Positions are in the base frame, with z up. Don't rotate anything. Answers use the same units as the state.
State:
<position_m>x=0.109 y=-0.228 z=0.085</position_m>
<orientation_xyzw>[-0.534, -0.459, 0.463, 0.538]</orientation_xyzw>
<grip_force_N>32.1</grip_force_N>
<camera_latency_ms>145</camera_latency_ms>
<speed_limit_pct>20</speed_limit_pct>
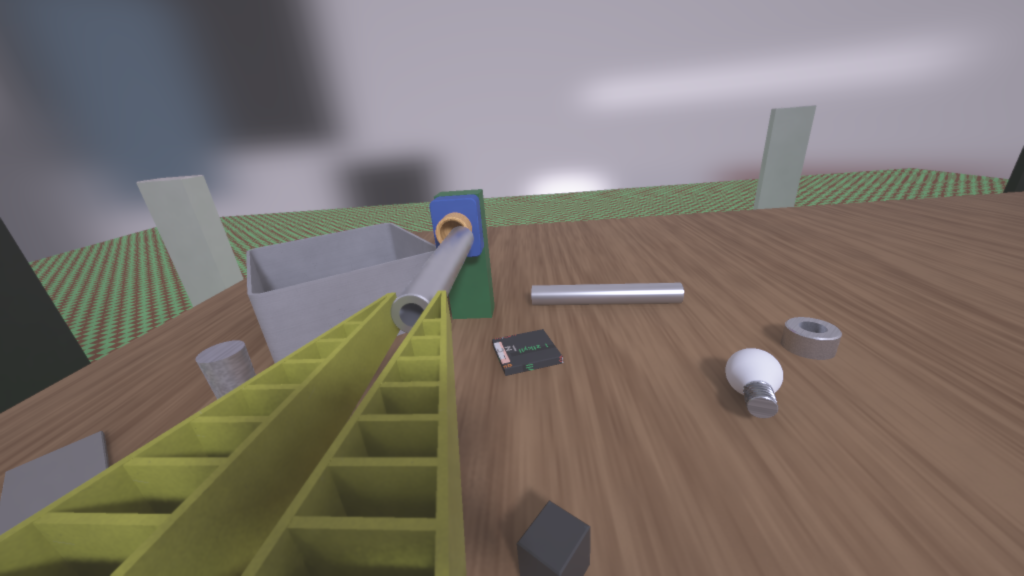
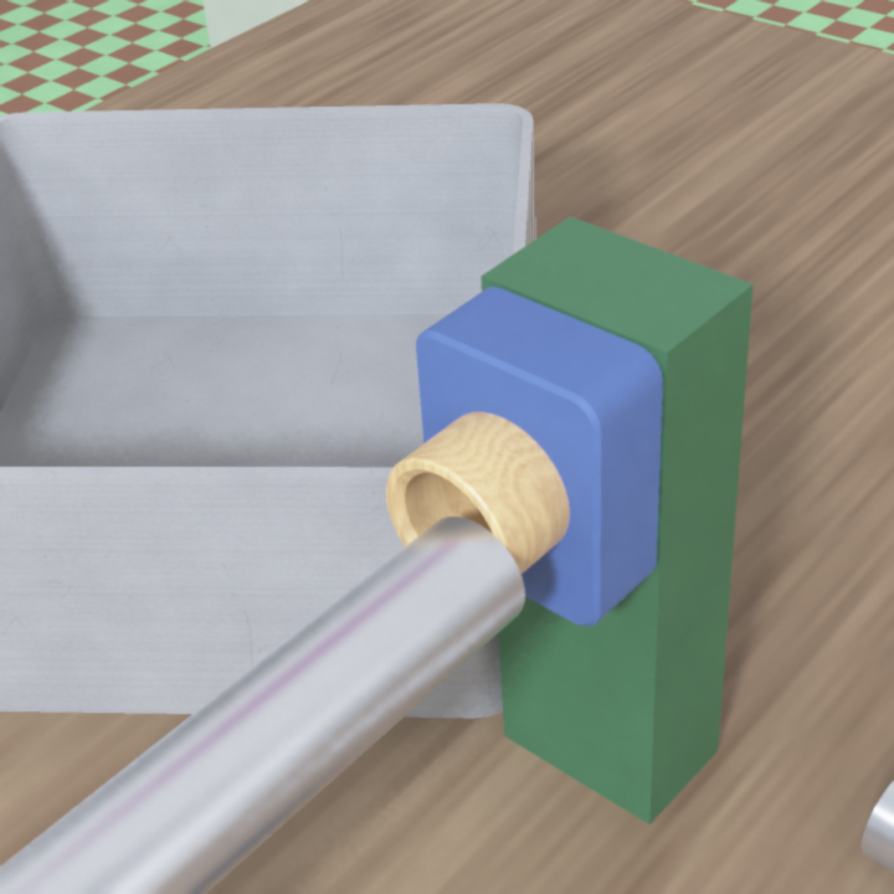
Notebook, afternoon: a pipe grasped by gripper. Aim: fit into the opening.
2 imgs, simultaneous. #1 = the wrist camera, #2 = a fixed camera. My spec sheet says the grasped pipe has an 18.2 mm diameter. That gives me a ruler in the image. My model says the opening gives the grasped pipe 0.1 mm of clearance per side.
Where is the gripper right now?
x=0.109 y=-0.228 z=0.085

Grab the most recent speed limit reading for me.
20%

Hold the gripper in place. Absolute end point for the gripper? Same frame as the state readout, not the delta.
x=0.109 y=-0.228 z=0.085
